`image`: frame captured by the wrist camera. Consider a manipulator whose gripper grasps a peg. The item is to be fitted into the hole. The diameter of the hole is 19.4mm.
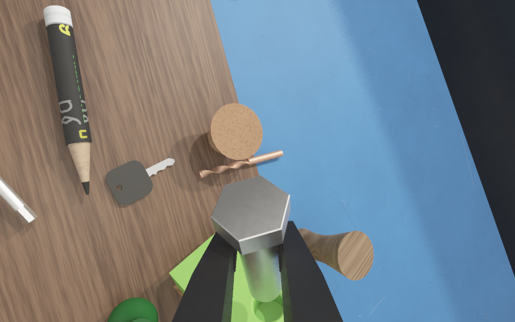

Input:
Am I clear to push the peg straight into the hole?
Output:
Yes. It's lined up and straight, so push it straight in.
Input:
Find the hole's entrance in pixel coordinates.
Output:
(268, 305)
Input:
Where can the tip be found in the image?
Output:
(265, 286)
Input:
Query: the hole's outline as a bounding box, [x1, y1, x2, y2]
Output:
[252, 289, 283, 321]
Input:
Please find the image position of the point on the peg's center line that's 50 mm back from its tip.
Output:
(257, 240)
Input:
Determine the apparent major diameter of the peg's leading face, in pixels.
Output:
26 px
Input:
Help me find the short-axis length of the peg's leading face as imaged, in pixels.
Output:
25 px
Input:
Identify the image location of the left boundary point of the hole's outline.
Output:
(252, 308)
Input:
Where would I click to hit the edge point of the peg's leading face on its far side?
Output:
(263, 274)
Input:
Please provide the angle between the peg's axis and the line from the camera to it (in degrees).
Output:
24 deg
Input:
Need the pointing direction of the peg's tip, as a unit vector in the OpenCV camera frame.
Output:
[0.09, 0.69, 0.72]
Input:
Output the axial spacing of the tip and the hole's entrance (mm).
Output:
26.6 mm
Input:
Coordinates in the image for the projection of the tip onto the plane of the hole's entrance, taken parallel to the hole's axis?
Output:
(268, 304)
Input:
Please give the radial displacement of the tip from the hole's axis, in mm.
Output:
0.4 mm
